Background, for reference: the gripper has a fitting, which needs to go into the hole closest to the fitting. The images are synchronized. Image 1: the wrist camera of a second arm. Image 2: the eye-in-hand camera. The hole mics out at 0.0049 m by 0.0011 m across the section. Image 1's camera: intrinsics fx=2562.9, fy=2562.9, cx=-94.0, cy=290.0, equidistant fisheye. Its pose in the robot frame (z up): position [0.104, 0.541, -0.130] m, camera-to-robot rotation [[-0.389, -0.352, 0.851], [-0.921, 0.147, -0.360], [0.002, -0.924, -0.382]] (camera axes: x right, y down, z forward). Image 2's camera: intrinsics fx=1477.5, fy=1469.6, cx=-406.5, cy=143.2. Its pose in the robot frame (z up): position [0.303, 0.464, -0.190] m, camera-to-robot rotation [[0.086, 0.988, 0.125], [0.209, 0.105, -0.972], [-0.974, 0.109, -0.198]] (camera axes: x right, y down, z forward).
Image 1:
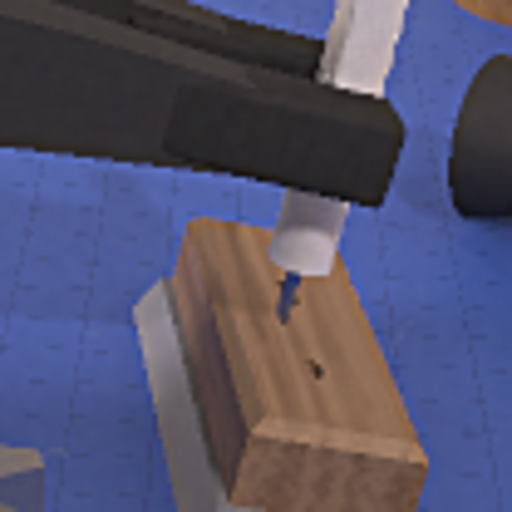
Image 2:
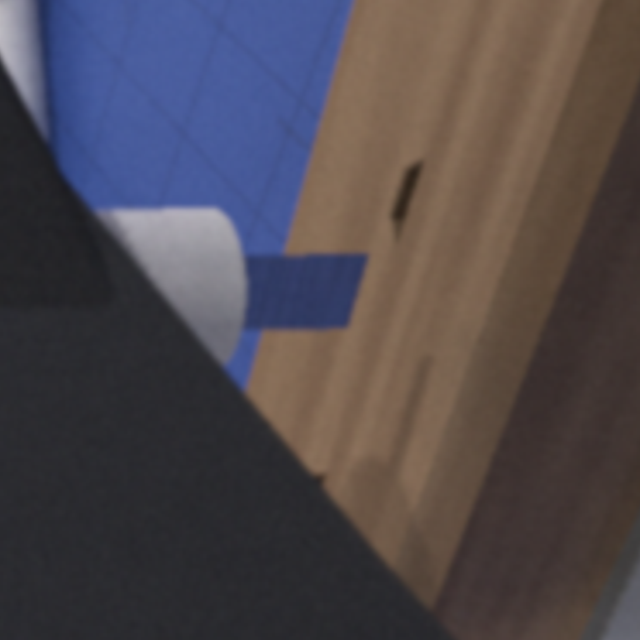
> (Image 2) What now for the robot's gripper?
Shift the fitting 4.2 mm toward the top of the picture and 3.0 mm to the far side. Then slide it straight in.
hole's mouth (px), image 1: (316, 368)
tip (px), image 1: (282, 318)
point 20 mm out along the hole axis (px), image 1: (363, 199)
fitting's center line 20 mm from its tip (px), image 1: (331, 147)
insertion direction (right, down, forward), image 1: [-0.19, 0.91, 0.37]
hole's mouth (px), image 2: (402, 199)
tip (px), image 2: (355, 286)
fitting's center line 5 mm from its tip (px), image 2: (248, 288)
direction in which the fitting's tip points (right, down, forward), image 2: [1.00, -0.02, 0.01]
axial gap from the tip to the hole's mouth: 4.3 mm
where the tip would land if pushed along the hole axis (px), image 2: (444, 284)
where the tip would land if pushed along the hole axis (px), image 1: (272, 354)
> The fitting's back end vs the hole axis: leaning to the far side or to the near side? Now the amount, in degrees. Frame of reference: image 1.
1 degree to the far side
